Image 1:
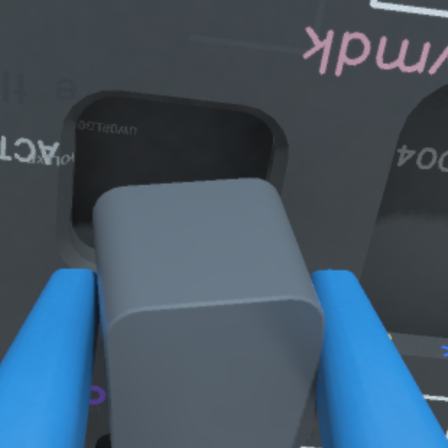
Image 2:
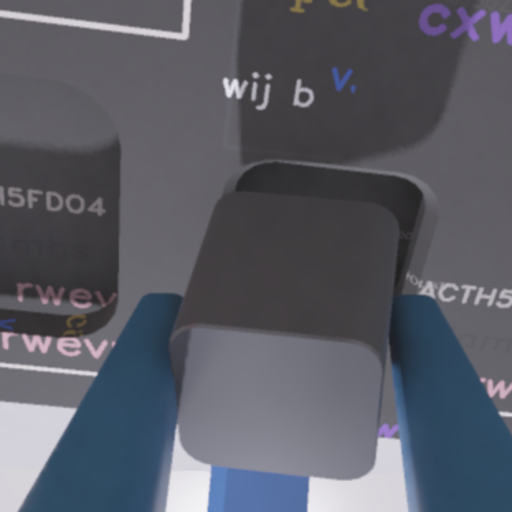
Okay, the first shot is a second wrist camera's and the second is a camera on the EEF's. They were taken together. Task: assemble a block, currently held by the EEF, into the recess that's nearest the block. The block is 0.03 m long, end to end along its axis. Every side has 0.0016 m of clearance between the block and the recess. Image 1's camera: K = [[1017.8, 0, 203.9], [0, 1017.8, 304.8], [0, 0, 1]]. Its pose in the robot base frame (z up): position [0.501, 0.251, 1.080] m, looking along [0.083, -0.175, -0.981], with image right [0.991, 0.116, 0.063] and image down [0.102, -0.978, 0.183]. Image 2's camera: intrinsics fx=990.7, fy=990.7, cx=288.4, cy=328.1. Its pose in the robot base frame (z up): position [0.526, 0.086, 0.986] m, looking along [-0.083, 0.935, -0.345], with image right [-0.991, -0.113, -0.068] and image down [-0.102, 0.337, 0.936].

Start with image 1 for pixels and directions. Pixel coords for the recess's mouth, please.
(168, 198)
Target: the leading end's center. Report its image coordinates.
(187, 260)
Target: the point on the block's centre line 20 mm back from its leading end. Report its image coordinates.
(204, 340)
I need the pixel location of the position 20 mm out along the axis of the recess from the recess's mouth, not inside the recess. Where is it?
(165, 269)
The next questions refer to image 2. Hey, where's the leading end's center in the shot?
(304, 269)
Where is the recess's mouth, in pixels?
(321, 252)
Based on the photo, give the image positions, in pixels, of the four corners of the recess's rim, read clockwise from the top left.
(237, 164), (435, 187), (394, 328), (220, 310)
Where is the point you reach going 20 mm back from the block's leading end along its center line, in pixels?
(286, 357)
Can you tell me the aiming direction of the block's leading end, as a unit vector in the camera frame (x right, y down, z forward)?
[0.14, -0.68, 0.72]
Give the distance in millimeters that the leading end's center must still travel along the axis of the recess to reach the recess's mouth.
10.3 mm
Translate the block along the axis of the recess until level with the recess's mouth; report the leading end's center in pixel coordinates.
(304, 229)
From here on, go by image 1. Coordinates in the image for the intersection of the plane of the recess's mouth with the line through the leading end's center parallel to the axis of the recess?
(187, 225)
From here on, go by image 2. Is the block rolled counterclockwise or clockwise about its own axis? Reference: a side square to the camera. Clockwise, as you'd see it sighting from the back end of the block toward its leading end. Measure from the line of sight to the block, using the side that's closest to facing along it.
counterclockwise
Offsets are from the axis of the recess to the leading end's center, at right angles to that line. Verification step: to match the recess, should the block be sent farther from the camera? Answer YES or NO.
YES
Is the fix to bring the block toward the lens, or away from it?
Away from the lens, 5.1 mm.
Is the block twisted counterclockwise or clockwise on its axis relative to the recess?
counterclockwise
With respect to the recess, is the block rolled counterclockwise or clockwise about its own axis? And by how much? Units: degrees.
7 deg counterclockwise
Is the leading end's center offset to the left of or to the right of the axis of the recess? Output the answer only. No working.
left
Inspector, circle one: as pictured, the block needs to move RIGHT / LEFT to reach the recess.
Right
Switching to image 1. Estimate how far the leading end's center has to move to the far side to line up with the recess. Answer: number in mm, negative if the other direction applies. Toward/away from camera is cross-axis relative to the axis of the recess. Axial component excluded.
-4.9
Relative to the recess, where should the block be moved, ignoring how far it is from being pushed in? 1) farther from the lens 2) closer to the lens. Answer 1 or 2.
2
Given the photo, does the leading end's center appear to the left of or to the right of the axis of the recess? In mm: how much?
3.2 mm right
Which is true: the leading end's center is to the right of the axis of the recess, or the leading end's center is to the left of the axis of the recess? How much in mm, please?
3.2 mm right
